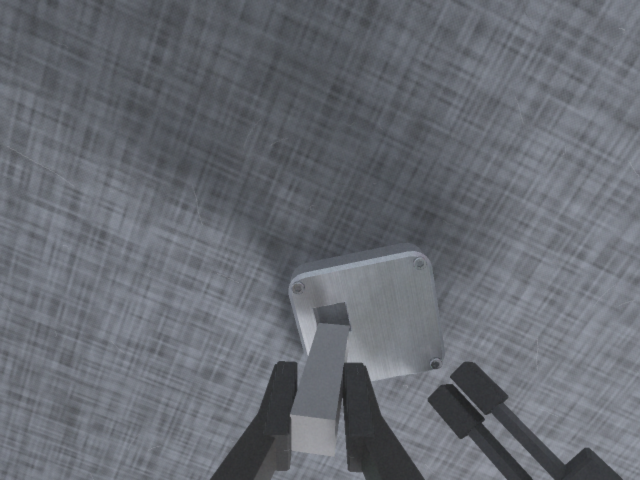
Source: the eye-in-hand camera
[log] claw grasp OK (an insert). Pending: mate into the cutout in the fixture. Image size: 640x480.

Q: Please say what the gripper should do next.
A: Swing the insert's tail end 8 deg to the right, pivoting on its tip. Turn it 13 deg anticlockwise, as seen from its tail end. Move the insert 2.2 mm nearer to the camera. Then push it straight in.
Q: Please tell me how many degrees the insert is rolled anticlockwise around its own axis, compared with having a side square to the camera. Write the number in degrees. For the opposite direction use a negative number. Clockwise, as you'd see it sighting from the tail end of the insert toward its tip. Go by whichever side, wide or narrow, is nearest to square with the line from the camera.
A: 9
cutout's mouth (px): (332, 320)
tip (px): (333, 337)
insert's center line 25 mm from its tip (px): (325, 375)
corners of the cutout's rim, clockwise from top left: (312, 308), (344, 302), (351, 331), (319, 337)
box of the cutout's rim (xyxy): [312, 302, 351, 337]
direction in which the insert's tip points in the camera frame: [0.15, -0.28, 0.95]
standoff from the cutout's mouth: 11.3 mm
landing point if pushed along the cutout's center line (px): (333, 324)
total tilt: 8 deg
